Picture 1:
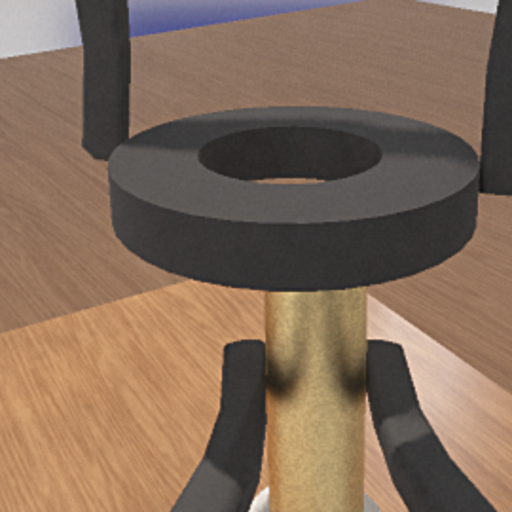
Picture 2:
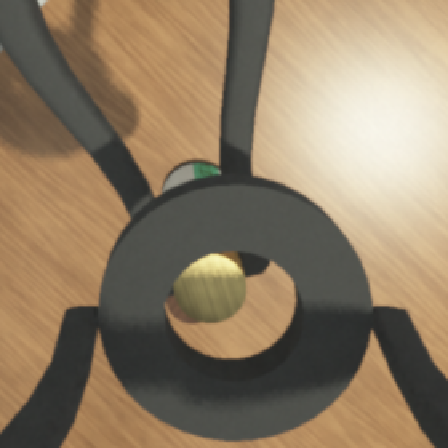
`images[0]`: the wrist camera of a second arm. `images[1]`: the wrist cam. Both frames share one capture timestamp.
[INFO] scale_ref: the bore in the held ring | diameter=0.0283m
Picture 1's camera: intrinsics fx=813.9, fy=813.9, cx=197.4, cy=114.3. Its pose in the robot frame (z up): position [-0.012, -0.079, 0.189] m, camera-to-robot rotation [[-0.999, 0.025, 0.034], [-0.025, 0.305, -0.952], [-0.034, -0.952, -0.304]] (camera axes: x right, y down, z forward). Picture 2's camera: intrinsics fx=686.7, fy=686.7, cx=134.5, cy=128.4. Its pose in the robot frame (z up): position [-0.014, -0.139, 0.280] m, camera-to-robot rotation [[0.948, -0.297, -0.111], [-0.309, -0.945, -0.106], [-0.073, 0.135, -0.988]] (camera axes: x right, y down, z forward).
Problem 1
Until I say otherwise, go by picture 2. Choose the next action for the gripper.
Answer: It's lined up and straight, so slide it straight on.
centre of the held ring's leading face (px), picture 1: (289, 208)
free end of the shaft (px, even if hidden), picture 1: (315, 242)
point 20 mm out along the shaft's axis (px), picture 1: (314, 120)
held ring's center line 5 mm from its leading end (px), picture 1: (289, 178)
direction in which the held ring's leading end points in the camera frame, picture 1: [0.04, 0.96, 0.26]
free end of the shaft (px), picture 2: (210, 289)
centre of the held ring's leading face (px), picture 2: (229, 298)
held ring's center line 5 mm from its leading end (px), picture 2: (232, 308)
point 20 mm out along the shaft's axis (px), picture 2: (215, 330)
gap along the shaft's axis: 5.4 mm
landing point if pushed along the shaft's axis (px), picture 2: (227, 288)
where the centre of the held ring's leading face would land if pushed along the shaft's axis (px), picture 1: (290, 240)
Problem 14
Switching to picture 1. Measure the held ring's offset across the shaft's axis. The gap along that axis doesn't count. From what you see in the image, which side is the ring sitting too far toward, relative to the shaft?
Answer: The left
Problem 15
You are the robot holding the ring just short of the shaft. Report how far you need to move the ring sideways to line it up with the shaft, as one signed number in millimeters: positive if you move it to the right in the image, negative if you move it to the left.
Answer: +3.9 mm
